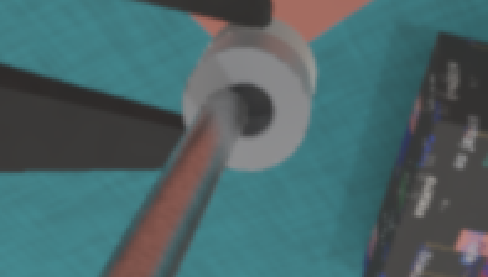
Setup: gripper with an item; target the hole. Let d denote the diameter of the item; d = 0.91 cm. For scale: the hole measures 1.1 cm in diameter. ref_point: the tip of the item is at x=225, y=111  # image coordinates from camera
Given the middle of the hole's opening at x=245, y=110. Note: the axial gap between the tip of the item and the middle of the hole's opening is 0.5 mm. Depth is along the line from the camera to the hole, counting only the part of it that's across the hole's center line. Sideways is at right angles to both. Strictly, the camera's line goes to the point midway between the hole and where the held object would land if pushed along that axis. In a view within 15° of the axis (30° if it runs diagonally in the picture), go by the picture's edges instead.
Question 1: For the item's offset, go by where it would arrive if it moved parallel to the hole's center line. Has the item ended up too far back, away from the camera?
Yes

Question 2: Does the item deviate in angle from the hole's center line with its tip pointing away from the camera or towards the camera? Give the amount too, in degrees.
Towards, 1 degree

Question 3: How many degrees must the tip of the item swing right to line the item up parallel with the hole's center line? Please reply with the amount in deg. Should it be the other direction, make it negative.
-1
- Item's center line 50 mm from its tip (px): x=181, y=195
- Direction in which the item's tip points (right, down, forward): [0.00, -0.45, 0.89]
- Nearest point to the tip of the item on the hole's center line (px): x=245, y=111
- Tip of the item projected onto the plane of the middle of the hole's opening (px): x=225, y=110
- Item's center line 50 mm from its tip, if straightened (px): x=189, y=194
